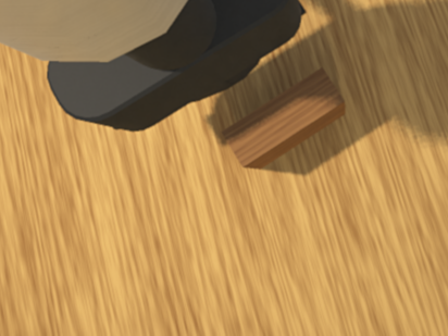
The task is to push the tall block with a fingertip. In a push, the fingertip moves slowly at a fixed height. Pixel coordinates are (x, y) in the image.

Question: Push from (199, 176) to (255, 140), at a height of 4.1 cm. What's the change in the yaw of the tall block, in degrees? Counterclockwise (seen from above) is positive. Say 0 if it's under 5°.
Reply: 0
